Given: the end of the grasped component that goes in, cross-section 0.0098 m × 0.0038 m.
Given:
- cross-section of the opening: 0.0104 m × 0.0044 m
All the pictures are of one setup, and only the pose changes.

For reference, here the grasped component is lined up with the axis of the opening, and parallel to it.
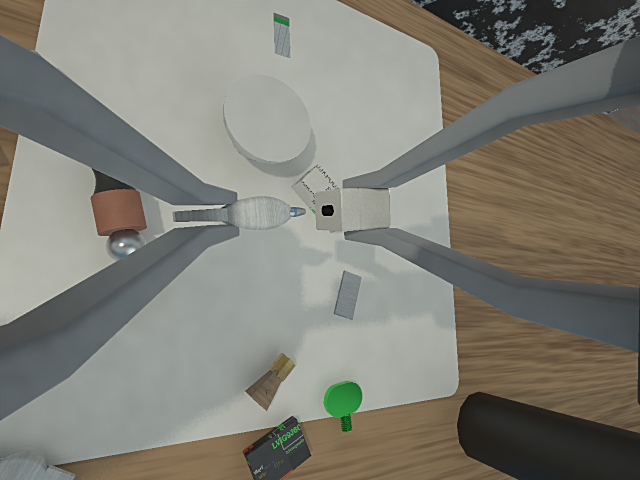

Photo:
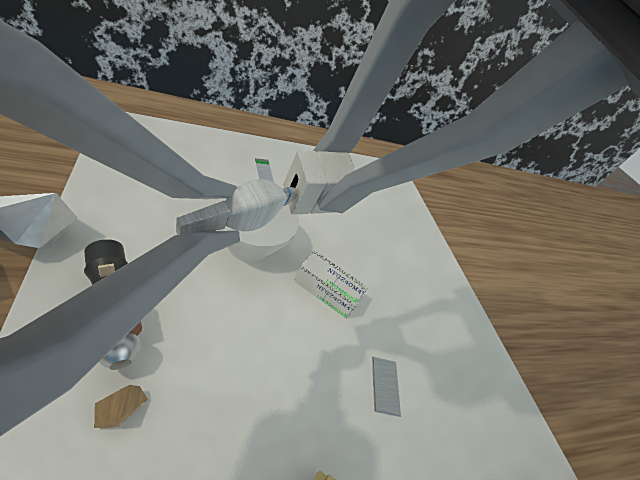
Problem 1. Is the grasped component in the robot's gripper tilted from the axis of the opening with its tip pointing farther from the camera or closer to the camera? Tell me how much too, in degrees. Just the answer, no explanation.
Farther, 10.3°
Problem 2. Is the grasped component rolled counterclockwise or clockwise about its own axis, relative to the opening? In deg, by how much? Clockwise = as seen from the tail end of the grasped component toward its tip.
Clockwise, 1.8°
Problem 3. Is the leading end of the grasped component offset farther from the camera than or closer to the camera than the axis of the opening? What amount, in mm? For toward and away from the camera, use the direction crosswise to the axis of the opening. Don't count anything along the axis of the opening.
Closer, 2.7 mm
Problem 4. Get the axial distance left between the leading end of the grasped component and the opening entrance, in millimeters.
0.5 mm

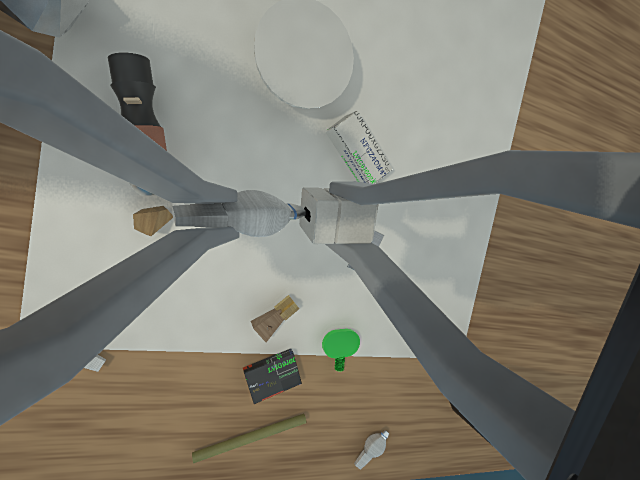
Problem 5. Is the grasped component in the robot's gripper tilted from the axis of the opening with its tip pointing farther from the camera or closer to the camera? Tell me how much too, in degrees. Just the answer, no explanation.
Farther, 10.4°
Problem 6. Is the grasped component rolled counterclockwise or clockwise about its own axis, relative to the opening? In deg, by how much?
Clockwise, 7.9°
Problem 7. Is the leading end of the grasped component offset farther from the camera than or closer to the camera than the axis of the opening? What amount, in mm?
Farther, 4.4 mm
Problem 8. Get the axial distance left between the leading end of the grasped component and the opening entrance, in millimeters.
0.7 mm

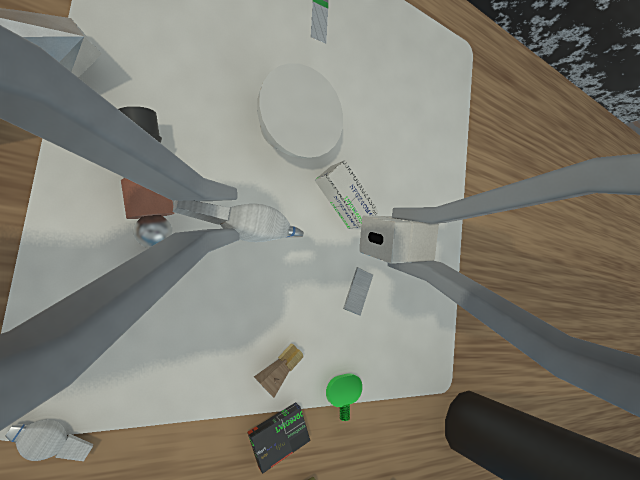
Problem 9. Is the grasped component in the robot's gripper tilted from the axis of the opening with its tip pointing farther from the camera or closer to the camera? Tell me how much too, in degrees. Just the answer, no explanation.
Farther, 1.9°
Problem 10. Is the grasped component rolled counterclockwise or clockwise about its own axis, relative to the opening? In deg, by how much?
Counterclockwise, 15.1°
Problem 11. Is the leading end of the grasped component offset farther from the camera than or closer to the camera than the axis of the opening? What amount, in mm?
Farther, 9.3 mm
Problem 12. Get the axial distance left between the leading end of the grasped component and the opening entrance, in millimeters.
29.7 mm

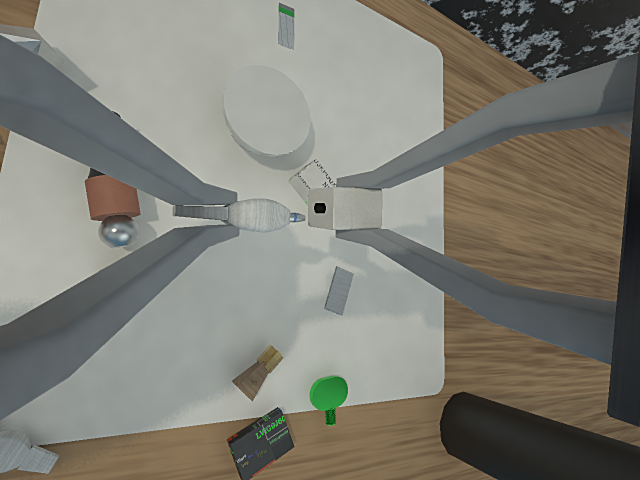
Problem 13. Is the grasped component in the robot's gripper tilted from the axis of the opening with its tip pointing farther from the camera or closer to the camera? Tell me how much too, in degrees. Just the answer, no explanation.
Farther, 0.2°
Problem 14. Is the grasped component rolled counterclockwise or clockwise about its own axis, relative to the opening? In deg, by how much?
Counterclockwise, 2.4°
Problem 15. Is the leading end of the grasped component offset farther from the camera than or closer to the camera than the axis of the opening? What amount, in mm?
Closer, 1.6 mm
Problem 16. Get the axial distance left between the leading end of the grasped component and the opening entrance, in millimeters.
8.7 mm

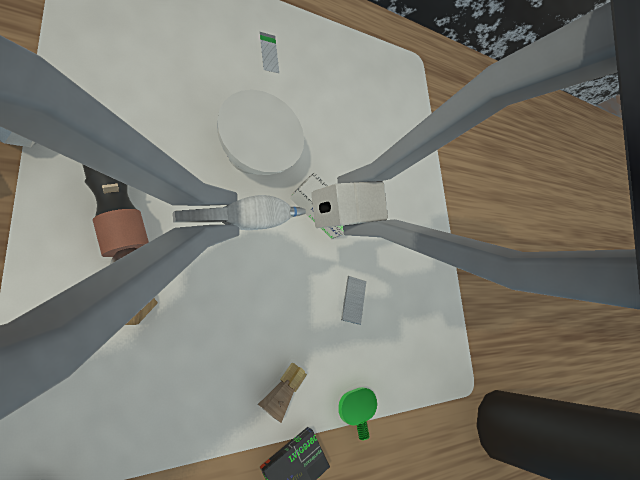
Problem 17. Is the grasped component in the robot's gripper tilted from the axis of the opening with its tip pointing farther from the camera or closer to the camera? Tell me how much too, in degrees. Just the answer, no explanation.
Closer, 0.1°
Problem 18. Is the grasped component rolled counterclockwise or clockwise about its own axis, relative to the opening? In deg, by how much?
Clockwise, 0.6°
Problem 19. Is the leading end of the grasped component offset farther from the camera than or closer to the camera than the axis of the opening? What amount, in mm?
Closer, 2.5 mm
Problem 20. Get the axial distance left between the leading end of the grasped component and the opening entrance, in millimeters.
11.4 mm

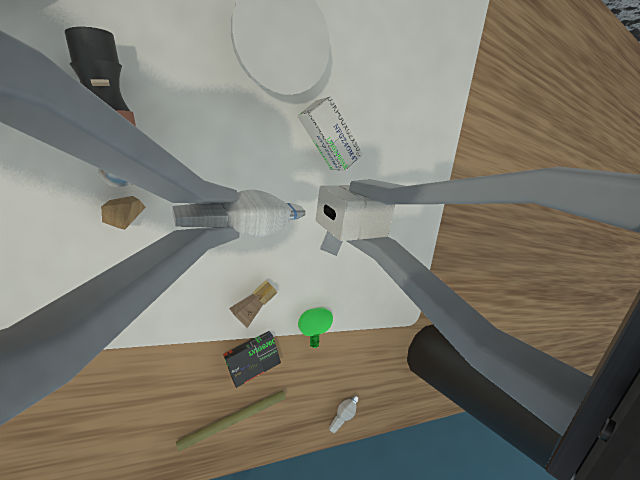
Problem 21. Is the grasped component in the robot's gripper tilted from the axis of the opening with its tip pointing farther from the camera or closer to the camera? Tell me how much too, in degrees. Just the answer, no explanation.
Closer, 0.1°
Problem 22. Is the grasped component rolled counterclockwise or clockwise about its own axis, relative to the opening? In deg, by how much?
Clockwise, 4.9°
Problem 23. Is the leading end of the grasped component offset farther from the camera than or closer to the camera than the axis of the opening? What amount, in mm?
Farther, 2.2 mm
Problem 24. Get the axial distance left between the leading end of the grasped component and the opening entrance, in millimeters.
10.9 mm

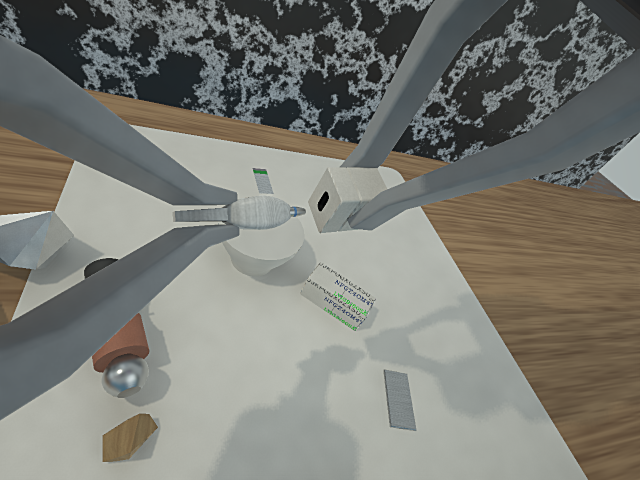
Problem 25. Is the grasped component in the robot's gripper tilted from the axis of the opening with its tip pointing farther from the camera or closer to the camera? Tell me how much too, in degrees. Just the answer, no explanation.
Closer, 0.7°
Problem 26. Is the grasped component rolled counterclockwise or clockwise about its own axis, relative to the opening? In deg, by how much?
Clockwise, 31.9°
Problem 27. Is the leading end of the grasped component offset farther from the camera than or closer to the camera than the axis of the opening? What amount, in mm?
Farther, 4.4 mm
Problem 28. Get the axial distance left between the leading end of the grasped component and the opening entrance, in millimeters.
7.0 mm
